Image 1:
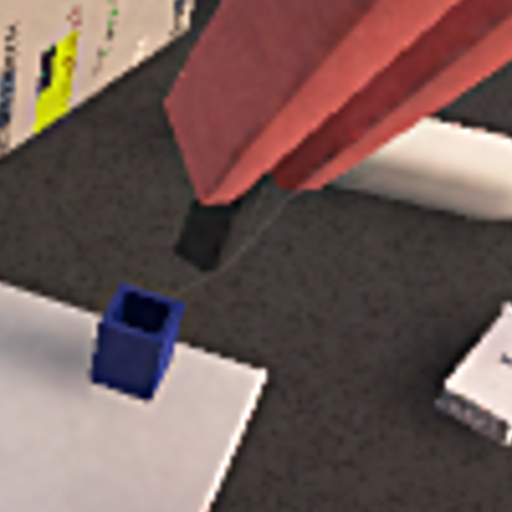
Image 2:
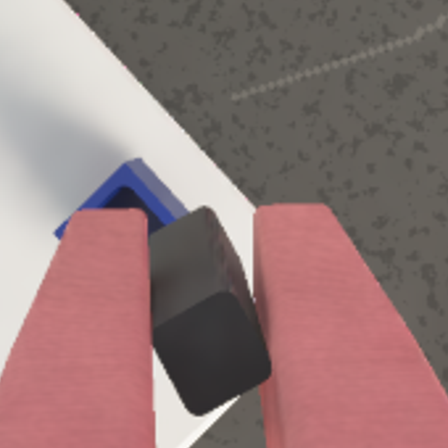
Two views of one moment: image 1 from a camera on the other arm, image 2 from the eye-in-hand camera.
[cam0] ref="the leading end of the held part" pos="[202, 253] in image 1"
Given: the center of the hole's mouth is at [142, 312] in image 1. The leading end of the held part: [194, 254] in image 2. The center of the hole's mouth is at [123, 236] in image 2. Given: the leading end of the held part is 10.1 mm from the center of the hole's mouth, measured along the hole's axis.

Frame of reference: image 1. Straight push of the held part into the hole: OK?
No. Tilt the held part's back end 9 degrees left, pivoting on its leading end. Twist it 15 degrees counterclockwise, as seen from its back end. Move the held part 7 mm left and 4 mm toward the camera. Then guide it straight in.
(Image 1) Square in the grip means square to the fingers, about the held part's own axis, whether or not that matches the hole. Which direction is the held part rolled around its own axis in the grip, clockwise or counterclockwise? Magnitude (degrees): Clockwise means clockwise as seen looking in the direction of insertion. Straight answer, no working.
counterclockwise, 27 degrees
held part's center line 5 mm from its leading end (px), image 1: [212, 228]
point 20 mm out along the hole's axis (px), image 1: [161, 208]
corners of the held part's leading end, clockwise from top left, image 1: [169, 249], [195, 229], [234, 255], [209, 277]
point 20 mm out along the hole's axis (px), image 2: [93, 255]
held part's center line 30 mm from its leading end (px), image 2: [207, 329]
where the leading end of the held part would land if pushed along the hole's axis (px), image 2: [204, 244]
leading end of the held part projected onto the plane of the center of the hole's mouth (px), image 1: [191, 303]
